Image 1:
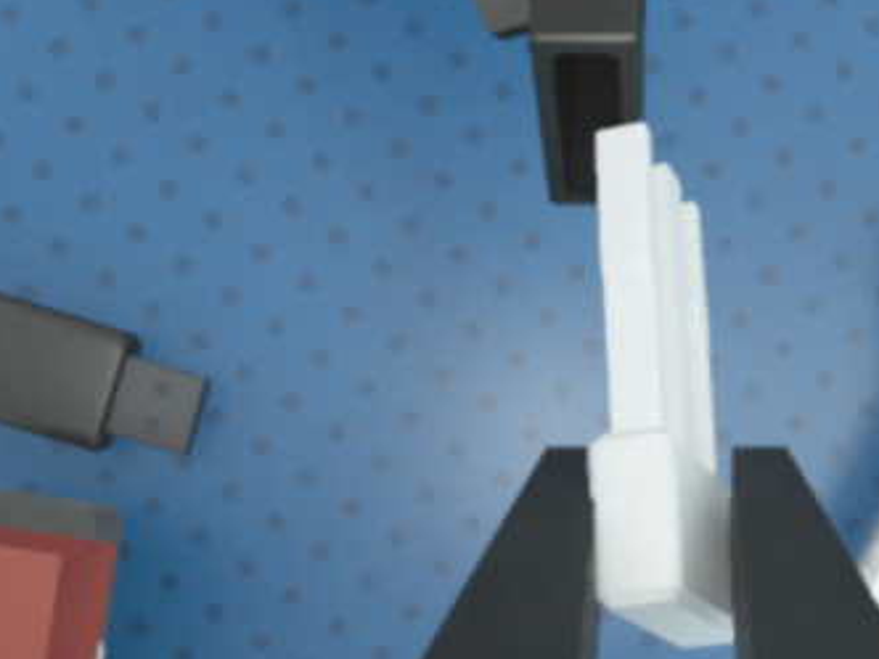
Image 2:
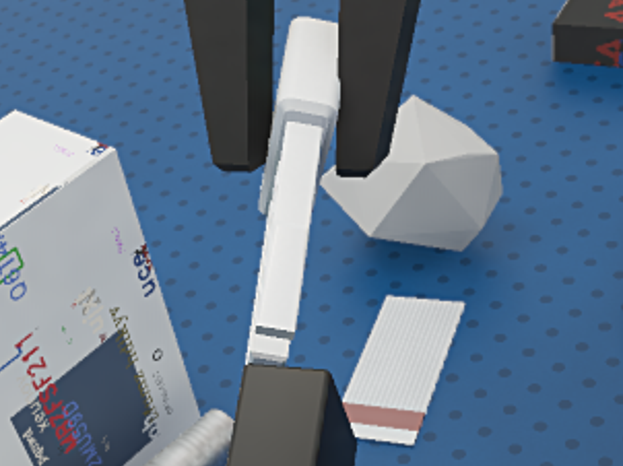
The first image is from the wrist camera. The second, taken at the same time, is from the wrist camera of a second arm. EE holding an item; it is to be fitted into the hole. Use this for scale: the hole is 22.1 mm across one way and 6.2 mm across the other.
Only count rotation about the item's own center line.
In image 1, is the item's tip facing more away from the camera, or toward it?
away
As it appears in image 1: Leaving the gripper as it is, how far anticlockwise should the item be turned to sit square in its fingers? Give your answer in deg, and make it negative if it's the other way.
-17
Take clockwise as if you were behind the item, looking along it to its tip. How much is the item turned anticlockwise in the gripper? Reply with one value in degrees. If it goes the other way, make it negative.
+17
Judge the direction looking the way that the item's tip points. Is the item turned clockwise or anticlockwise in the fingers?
anticlockwise
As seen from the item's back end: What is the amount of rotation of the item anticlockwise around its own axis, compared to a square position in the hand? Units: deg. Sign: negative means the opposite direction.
+17
